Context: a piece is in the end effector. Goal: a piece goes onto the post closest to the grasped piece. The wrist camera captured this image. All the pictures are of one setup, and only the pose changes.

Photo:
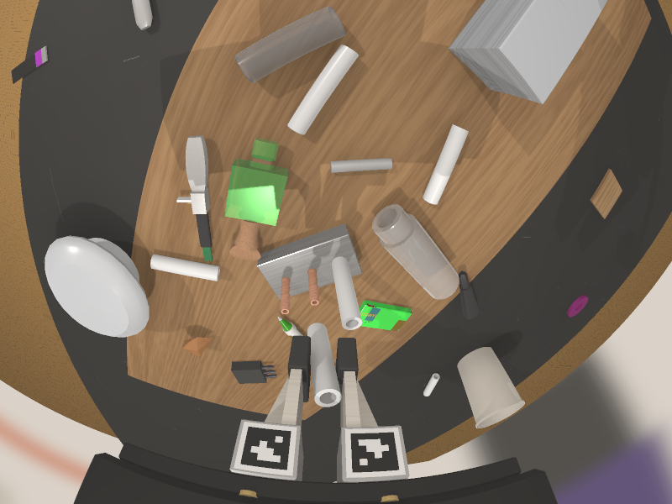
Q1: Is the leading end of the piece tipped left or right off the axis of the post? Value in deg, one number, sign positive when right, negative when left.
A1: -2

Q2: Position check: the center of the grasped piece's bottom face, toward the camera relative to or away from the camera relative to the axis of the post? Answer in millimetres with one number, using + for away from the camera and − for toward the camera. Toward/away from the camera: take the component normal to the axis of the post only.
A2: 1.2

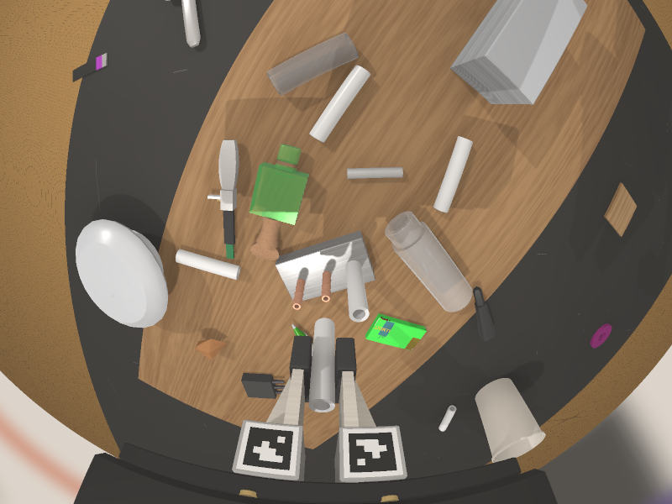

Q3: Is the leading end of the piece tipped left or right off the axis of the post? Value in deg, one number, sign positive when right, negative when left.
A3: 0

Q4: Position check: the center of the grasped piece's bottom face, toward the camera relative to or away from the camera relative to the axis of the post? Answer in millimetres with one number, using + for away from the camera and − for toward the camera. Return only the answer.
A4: 0.0

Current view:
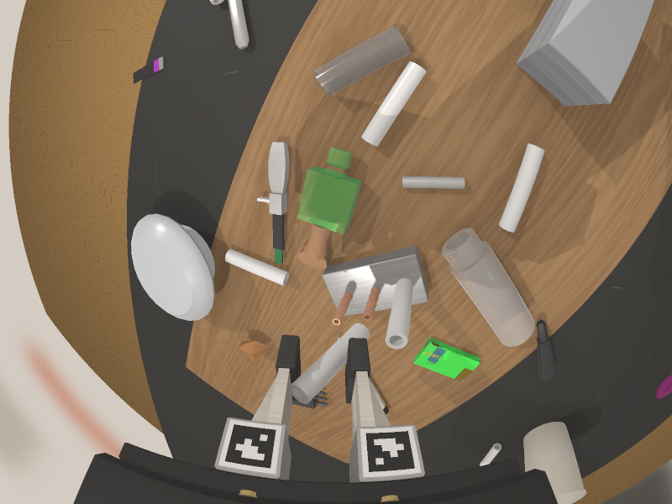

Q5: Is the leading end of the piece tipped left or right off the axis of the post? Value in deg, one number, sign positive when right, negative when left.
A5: 18

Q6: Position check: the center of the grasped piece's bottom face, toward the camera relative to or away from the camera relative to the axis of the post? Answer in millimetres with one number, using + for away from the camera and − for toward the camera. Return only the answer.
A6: 1.5

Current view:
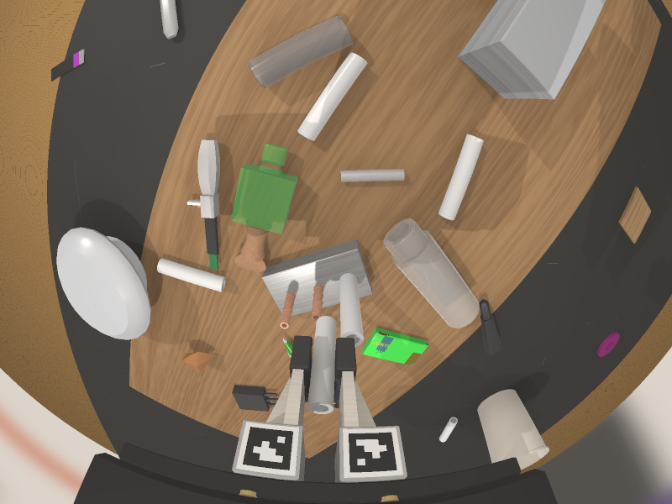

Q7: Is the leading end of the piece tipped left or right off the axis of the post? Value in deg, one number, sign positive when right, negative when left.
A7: 1

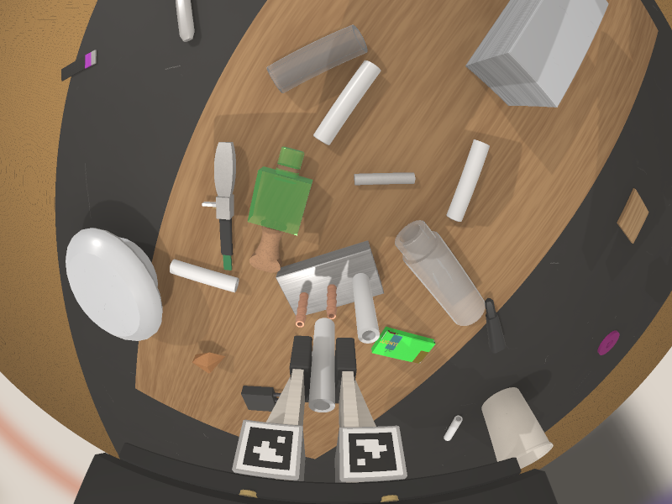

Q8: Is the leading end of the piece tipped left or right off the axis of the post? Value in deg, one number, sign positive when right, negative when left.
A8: 0

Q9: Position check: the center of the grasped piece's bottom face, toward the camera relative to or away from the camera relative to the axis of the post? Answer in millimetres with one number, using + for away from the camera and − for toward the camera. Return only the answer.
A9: -0.2

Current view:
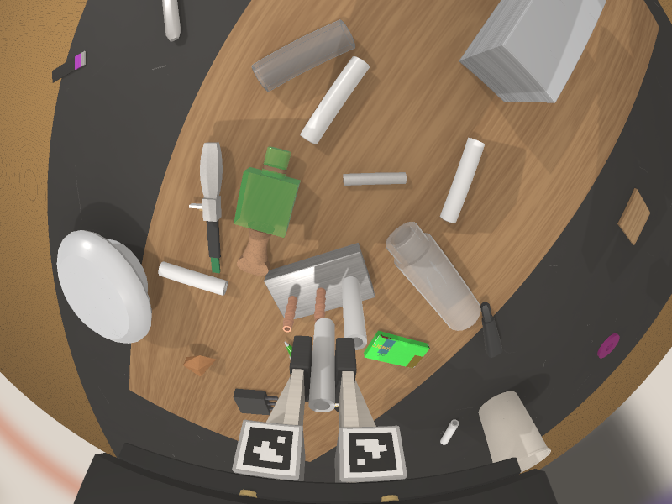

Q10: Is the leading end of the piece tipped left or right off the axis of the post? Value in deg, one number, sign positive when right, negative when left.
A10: 0

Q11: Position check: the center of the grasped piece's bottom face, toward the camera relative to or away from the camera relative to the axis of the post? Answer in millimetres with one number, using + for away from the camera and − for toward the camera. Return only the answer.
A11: 0.3

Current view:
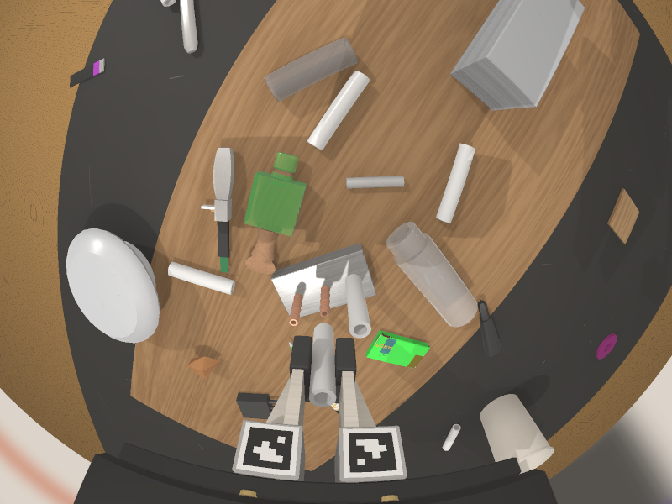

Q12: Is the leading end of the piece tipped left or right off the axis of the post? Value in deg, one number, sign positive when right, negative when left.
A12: 0

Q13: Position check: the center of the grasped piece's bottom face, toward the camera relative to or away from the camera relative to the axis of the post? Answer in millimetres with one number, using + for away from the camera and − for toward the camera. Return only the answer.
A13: 2.9

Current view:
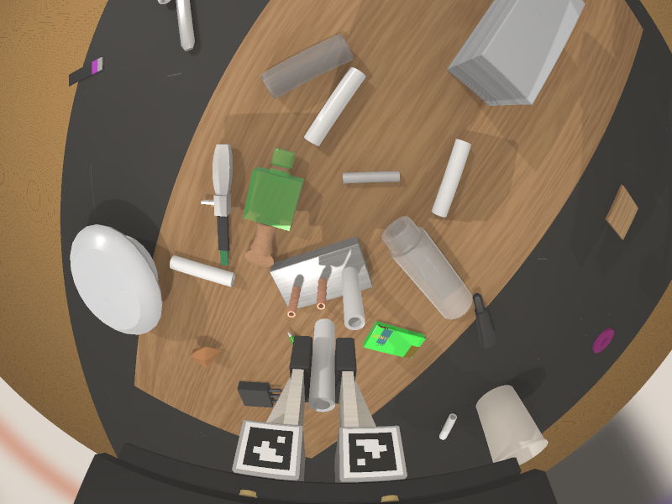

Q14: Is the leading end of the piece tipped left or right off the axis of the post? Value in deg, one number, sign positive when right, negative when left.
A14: 0
